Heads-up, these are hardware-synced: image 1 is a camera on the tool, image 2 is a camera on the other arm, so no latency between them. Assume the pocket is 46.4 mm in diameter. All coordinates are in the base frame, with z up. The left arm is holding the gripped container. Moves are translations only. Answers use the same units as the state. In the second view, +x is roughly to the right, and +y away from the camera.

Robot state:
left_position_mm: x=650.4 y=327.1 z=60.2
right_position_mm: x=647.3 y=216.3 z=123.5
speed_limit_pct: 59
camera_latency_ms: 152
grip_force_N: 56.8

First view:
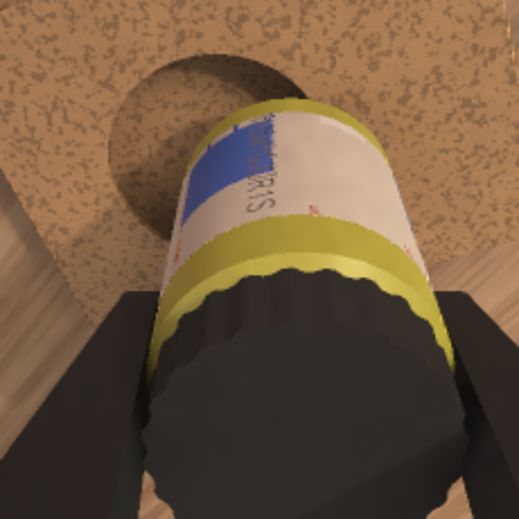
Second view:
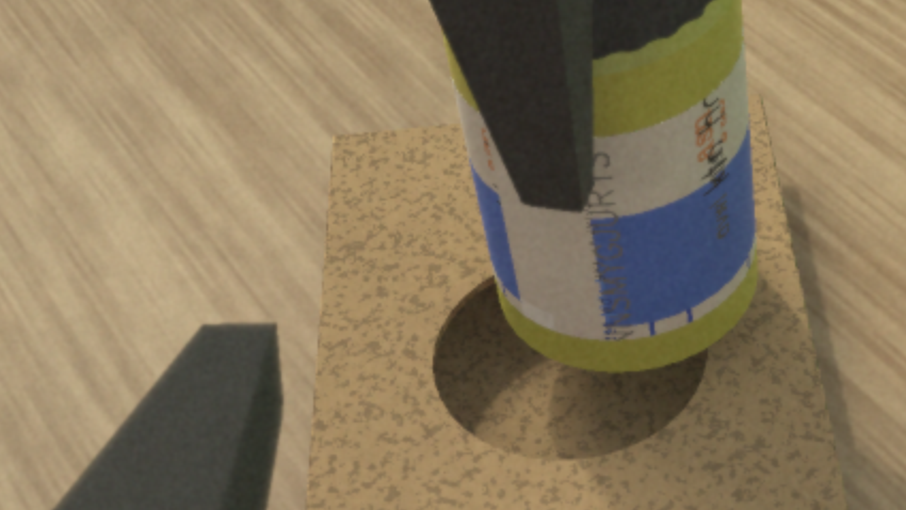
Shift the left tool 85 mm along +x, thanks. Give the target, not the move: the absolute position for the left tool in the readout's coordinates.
x=735.4 y=327.1 z=60.2
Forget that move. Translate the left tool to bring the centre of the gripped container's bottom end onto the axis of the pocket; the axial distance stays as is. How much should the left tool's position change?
x=-11.1 y=-11.5 z=0.0
